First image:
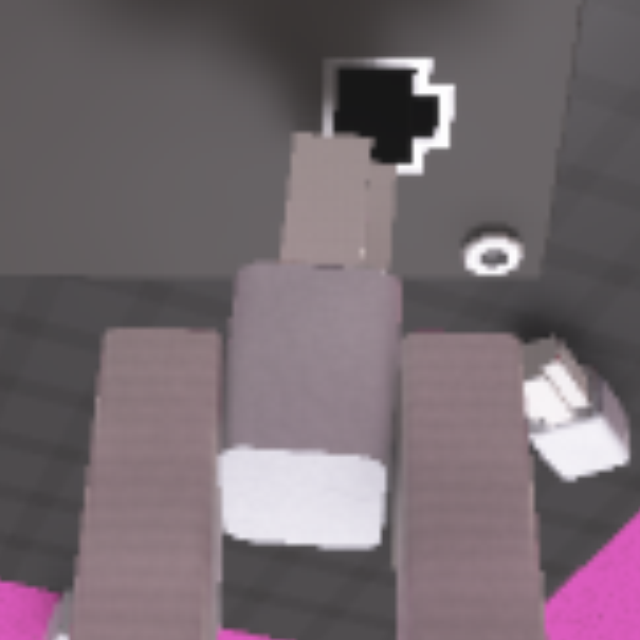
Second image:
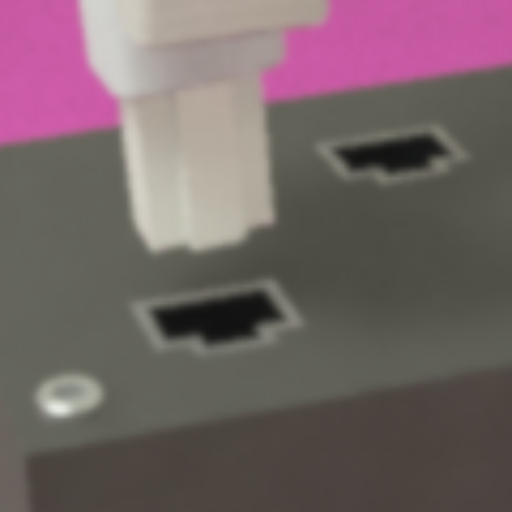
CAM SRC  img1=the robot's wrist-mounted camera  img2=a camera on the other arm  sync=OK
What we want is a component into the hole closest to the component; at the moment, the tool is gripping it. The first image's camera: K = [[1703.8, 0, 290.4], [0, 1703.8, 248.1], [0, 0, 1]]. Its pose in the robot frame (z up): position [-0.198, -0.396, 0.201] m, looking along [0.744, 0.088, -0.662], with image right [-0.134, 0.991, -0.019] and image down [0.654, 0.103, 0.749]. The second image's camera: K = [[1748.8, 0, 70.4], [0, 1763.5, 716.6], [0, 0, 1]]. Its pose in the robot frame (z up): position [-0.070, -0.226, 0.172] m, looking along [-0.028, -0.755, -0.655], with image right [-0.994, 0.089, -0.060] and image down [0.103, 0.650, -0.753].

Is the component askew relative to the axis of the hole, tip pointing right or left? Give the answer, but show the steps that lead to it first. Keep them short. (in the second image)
Tip at [203, 225]
10 mm back along its center line: [192, 120]
If it were straight, that would be at [202, 121]
The difference has a component of 10.5 px left
At about 11.04 px/mm, that's 10.5 / 11.04 = 1.0 mm
Its tail end leans asin(1.0 / 10) = 6° that way, so its tip points right
Answer: right
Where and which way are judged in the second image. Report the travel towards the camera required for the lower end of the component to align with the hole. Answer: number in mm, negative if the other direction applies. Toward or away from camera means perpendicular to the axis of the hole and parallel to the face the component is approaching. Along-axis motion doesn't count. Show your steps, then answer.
The second image: tip at [203, 225], hole at [216, 314]
The first image: tip at [332, 176], hole at [374, 116]
Let g be the gap along the axis, d the offset away from the second image's camera, and s the offset to the right in the second image
s ≈ -1.1 mm
In the second image it looks 8.2 mm out along the axis: 0.88 g + 0.47 d = 8.2
In the first image it looks -3.8 mm across the axis (right is positive): -0.95 d + 0.32 s = -3.8
Solving: g = 7.4 mm, d = 3.6 mm
Answer: 3.6
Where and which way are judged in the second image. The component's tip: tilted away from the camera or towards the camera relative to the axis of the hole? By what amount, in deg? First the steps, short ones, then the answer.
If it were straight, the component would be seen about 64° from end-on
It's seen about 67° from end-on
Its tail end leans 67 - 64 = 3° away from the camera, so its tip points towards the camera
Answer: towards, 3°
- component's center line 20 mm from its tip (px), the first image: [314, 367]
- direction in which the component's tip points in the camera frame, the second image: [0.15, 0.78, 0.61]
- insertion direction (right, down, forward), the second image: [0.06, 0.75, 0.66]
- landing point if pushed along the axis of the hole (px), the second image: [204, 297]
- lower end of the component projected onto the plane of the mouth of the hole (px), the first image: [332, 117]
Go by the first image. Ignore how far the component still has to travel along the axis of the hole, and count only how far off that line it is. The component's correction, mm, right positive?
3.8 mm
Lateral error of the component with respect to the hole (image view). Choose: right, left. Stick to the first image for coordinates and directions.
Left
